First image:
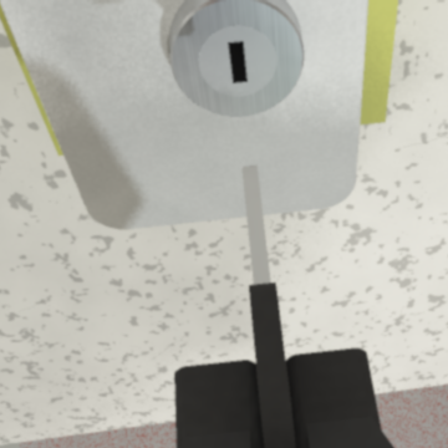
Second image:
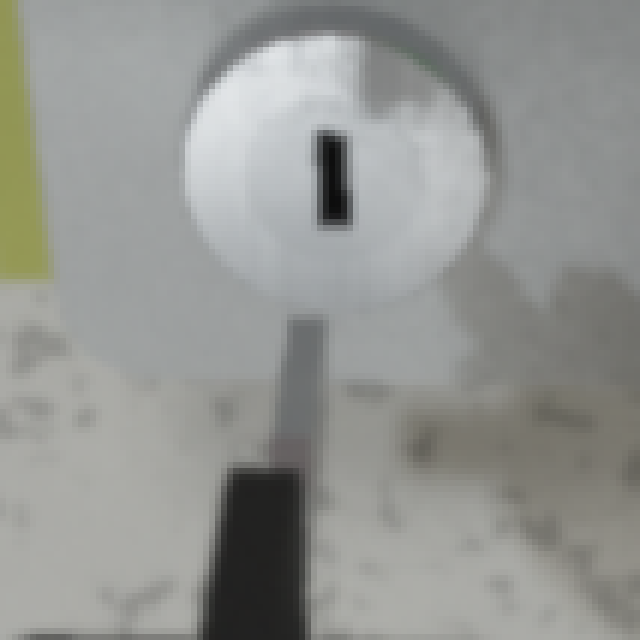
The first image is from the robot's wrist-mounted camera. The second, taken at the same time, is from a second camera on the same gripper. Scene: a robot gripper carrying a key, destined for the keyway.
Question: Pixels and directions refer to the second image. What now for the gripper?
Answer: Shift the key 1.5 mm away from the camera. Then push it straight in.
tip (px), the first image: (250, 171)
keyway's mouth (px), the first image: (238, 62)
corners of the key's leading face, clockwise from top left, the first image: (241, 166), (256, 165), (257, 176), (243, 177)
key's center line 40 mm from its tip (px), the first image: (274, 390)
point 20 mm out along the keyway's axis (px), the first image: (246, 142)
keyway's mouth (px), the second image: (333, 180)
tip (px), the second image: (311, 334)
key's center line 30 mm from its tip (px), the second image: (275, 623)
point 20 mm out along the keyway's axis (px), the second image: (317, 315)
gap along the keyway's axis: 25.0 mm
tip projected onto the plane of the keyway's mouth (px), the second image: (333, 162)
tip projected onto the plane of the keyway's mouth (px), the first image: (238, 70)
